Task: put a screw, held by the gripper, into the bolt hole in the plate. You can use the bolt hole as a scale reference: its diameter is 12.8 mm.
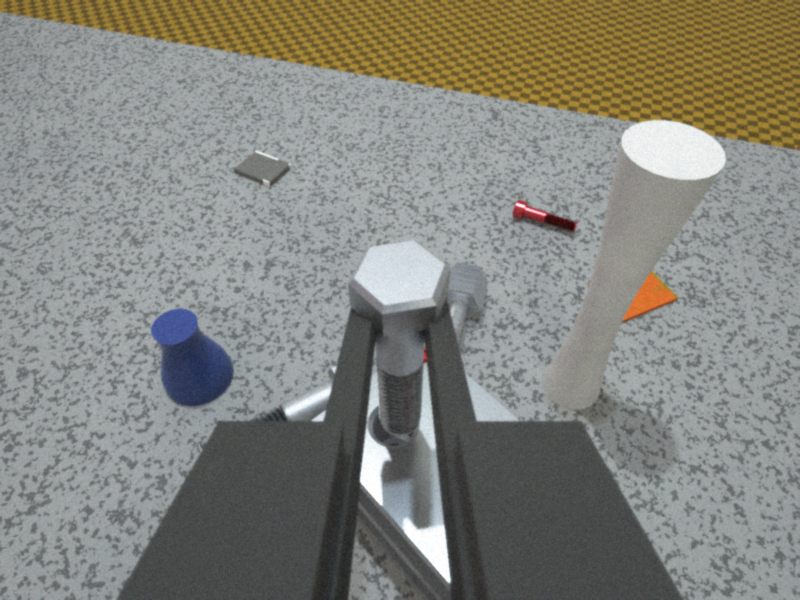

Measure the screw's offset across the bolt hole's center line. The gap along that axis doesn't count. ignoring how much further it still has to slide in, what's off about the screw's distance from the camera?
it's too close
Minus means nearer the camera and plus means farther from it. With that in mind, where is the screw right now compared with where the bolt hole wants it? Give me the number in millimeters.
-2.8 mm
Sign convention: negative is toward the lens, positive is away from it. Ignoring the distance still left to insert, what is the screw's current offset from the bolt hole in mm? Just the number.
-2.8
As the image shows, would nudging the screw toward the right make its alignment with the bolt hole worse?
Yes
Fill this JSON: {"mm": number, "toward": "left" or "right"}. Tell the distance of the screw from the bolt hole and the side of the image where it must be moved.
{"mm": 2.0, "toward": "left"}
